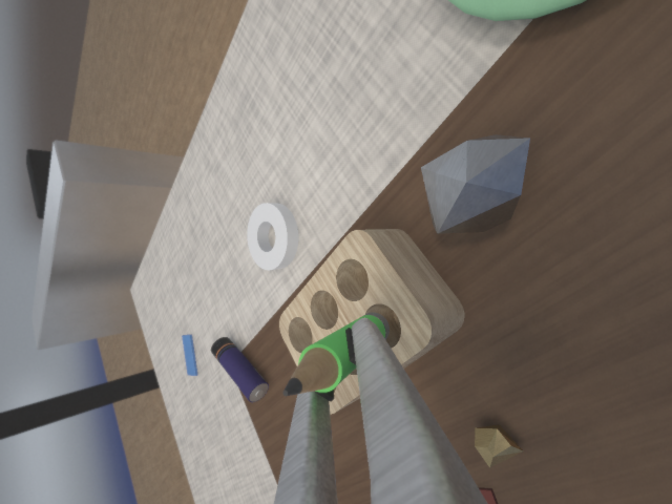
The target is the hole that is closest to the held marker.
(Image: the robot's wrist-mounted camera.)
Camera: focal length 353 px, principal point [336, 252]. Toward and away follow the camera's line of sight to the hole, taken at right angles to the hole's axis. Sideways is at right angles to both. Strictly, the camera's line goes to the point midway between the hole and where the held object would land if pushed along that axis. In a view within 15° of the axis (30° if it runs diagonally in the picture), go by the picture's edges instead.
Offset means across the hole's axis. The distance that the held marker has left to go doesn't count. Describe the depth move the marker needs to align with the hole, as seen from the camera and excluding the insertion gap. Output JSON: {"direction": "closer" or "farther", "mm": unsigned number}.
{"direction": "farther", "mm": 1.3}
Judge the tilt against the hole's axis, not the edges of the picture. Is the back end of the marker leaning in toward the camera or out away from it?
toward
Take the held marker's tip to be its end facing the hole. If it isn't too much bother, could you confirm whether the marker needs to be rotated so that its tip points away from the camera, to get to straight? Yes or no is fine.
No
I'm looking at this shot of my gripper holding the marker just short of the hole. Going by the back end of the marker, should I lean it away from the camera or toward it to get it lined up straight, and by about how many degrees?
Away from the camera, 20°
